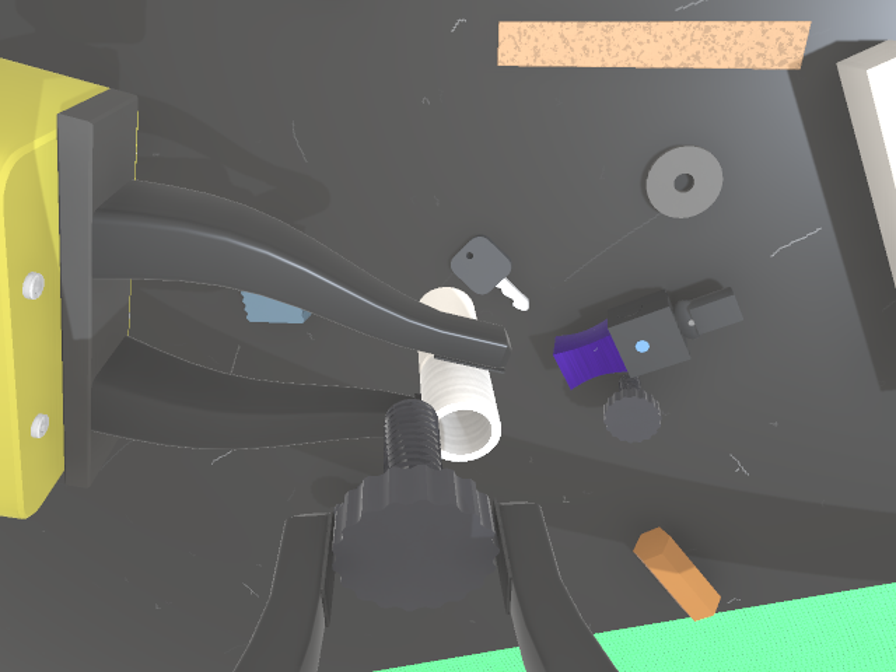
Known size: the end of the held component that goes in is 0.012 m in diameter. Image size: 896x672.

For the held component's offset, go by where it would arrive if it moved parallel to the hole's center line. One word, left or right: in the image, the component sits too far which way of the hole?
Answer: left
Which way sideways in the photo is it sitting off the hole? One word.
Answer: left
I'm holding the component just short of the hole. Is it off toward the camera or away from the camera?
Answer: It's off toward the camera.
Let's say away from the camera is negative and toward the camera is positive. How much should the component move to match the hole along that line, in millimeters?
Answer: -5.8 mm
